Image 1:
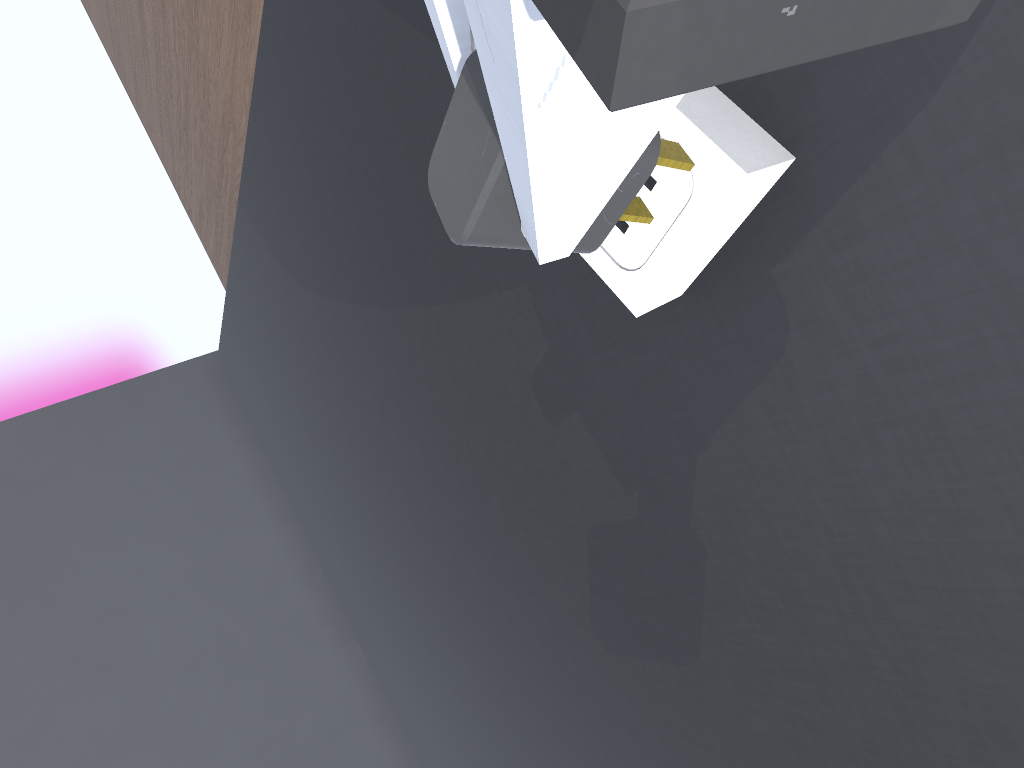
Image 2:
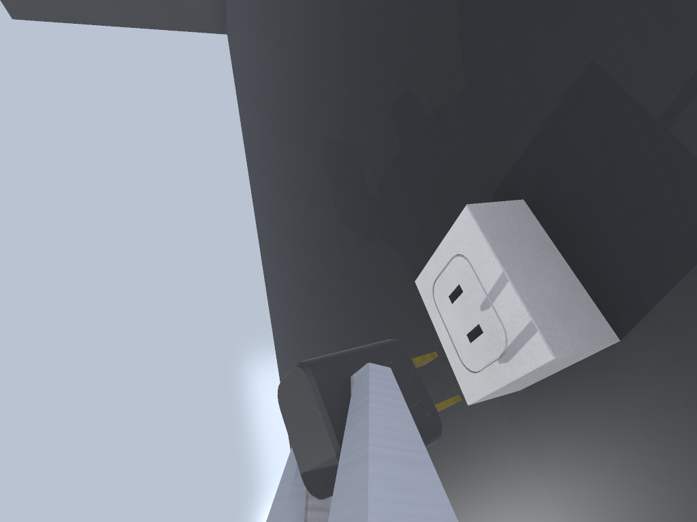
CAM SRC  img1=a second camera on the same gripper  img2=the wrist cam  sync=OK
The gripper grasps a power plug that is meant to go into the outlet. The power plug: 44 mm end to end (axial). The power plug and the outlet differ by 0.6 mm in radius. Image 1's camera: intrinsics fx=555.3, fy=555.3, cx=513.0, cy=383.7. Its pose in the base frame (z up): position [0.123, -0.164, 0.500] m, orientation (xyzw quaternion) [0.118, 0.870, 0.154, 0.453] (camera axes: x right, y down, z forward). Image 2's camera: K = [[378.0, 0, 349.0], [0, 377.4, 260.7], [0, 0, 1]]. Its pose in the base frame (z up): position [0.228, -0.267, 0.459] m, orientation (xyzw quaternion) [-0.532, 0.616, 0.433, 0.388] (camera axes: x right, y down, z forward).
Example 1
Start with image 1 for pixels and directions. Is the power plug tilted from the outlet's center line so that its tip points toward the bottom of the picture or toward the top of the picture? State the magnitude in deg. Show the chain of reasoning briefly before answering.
Tip at x=664, y=184
30 mm back along its center line: x=539, y=163
If it were straight, that would be at x=556, y=217
The difference has a component of 57.0 px toward the top of the picture
At about 6.3 px/mm, that's 57.0 / 6.3 = 9.0 mm
Its rear end leans asin(9.0 / 30) = 17° that way, so its tip points toward the bottom of the picture
Answer: down, 17 deg
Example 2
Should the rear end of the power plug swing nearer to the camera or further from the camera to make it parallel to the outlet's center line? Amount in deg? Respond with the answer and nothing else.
nearer, 4 deg
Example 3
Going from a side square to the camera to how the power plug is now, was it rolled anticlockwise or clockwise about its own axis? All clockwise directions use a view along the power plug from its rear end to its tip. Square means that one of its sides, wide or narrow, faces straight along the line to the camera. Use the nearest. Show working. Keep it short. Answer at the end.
Across its tip, its midline runs from x=643, y=213 to x=688, y=153
Square to the camera, that would run from x=655, y=222 to x=674, y=145
So it's rolled about 33° clockwise
Answer: clockwise
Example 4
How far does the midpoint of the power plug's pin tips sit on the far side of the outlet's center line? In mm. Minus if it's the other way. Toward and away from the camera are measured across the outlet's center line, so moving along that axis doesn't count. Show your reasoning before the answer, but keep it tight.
Image 1: tip at x=664, y=184, outlet at x=629, y=198
Image 2: tip at x=442, y=378, outlet at x=464, y=313
Let g be the gap along the axis, d the offset away from image 1's camera, and s the offset downward in image 1
s ≈ -0.5 mm
In image 1 it looks -7.1 mm out along the axis: 0.64 g + 0.77 d = -7.1
In image 2 it looks 10.3 mm out along the axis: 0.83 g - 0.17 d + 0.54 s = 10.3
Solving: g = 9.3 mm, d = -16.9 mm
Answer: -16.9
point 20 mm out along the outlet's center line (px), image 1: x=568, y=216
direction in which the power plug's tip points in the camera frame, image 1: [0.84, -0.07, 0.54]
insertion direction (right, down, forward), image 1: [0.75, -0.37, 0.54]
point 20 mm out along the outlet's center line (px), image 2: x=402, y=325
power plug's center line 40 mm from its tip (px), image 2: x=322, y=424
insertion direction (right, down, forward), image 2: [0.94, -0.12, 0.32]
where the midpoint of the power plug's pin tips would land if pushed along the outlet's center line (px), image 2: x=470, y=371
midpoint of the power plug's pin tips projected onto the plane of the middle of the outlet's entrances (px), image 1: x=692, y=176
